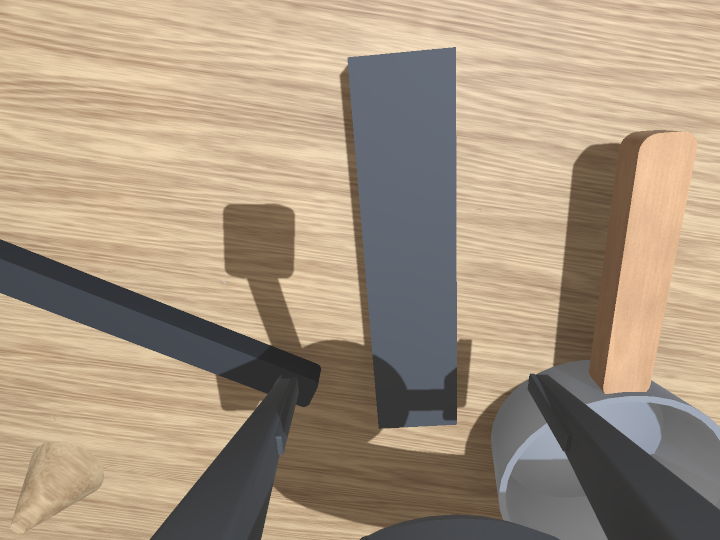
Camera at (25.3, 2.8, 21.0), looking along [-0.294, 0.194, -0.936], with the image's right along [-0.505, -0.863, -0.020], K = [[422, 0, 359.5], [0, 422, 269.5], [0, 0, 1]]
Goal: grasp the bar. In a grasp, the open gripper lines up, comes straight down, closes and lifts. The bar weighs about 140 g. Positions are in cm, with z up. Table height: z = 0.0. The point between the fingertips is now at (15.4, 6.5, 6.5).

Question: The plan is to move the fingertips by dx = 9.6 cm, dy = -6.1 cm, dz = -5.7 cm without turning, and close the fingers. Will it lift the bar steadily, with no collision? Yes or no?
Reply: Yes

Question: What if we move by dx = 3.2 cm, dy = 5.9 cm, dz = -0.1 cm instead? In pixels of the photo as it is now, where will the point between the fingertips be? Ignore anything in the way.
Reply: (248, 383)

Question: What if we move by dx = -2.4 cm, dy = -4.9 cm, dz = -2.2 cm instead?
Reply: (530, 347)

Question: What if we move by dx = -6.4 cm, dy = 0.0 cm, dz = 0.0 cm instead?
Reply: (478, 486)

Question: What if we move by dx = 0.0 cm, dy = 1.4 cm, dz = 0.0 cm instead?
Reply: (381, 397)
